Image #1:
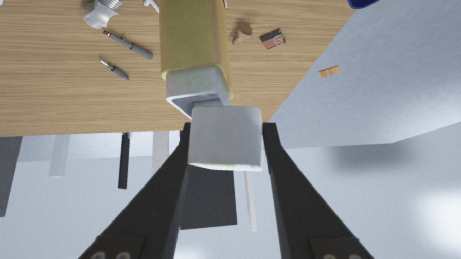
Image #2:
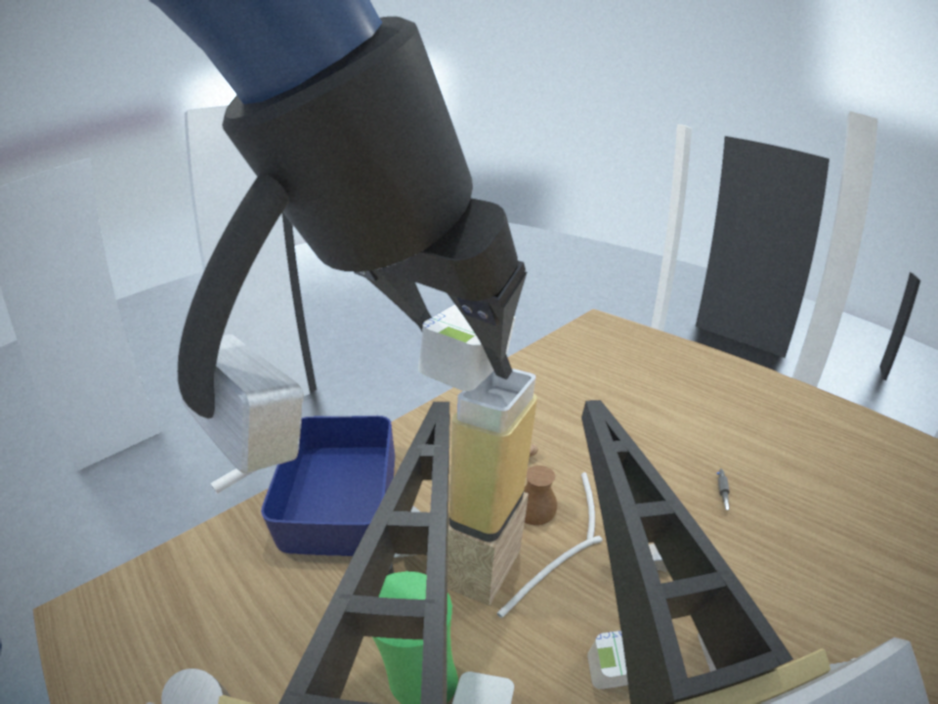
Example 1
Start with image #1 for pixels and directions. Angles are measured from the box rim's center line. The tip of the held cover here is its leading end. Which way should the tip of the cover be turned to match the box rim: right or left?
Left
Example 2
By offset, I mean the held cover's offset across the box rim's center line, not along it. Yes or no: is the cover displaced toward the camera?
Yes
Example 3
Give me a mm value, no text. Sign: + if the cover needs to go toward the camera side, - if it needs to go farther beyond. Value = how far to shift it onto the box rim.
-12
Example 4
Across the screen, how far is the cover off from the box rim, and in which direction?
19 mm to the right
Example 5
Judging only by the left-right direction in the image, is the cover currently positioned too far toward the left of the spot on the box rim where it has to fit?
No
